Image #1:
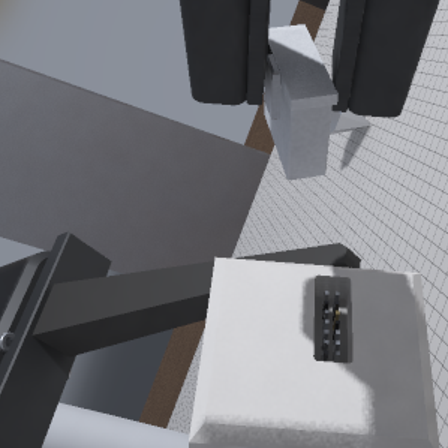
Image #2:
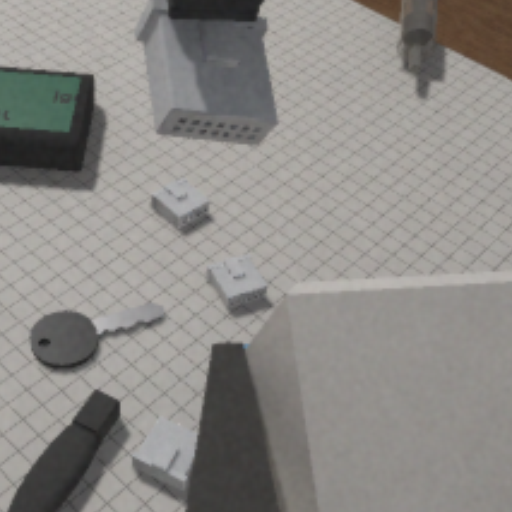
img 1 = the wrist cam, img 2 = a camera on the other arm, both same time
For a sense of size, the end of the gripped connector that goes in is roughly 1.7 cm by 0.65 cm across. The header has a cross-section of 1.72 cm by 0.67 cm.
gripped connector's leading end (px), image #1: (293,143)
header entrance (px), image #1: (333,317)
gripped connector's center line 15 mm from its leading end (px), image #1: (297,72)
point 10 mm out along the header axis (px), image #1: (339,283)
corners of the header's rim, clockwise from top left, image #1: (315,274), (351,277), (353,363), (313,360)
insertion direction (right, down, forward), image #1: [-0.07, 0.76, 0.65]
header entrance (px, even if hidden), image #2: (325,329)
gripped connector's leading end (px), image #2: (217,129)
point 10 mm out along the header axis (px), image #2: (315,266)
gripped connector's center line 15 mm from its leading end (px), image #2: (203,38)
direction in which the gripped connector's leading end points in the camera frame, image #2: [0.13, 0.97, -0.22]
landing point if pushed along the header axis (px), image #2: (242,314)
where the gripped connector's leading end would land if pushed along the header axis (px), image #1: (283,246)

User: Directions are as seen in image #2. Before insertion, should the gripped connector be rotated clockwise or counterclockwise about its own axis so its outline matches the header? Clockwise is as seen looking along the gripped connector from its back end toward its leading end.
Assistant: clockwise

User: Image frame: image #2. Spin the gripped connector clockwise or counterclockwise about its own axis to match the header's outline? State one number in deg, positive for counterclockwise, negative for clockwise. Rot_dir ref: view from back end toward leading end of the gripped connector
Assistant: -17

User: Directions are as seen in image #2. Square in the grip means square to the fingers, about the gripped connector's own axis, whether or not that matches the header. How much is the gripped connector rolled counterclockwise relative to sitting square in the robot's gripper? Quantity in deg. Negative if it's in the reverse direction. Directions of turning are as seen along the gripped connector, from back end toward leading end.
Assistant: 17

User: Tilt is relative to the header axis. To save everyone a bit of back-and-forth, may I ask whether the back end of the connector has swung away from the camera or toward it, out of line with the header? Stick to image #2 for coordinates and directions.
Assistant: Toward

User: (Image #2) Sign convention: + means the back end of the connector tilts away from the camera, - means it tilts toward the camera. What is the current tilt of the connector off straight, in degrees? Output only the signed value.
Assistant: -2

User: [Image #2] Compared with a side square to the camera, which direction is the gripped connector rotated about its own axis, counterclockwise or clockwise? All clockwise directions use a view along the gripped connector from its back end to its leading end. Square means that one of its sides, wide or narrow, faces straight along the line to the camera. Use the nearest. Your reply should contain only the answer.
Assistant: counterclockwise

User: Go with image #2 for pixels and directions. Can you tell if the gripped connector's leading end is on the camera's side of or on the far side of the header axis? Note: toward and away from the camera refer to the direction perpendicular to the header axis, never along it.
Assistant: camera's side

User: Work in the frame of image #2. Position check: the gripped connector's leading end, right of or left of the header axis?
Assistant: left

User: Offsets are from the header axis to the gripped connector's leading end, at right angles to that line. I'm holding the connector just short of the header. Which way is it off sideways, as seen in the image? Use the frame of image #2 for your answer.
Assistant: Left.

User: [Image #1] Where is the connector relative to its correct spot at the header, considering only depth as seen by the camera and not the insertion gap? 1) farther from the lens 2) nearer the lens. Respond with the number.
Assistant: 1

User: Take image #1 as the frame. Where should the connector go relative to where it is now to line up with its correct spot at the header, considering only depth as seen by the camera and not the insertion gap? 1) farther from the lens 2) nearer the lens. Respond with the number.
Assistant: 2
